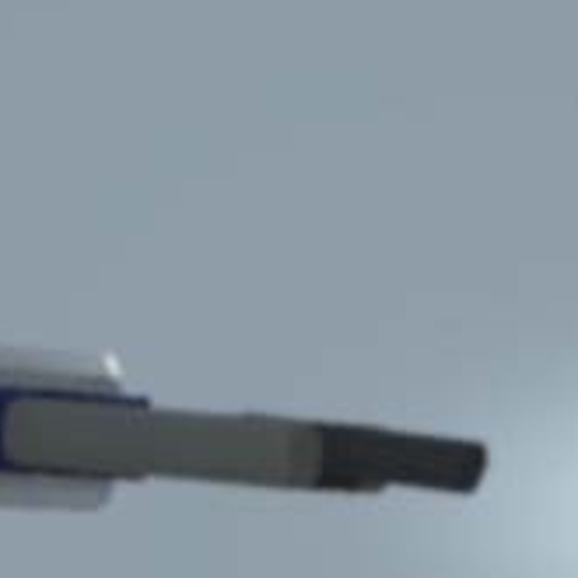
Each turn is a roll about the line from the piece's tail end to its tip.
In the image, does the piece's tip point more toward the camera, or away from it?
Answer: Toward
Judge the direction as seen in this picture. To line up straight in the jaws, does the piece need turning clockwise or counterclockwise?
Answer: Counterclockwise
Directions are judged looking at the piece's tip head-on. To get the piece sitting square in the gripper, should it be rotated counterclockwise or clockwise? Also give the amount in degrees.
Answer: Counterclockwise, 29 degrees
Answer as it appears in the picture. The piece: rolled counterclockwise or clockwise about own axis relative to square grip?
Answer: Clockwise
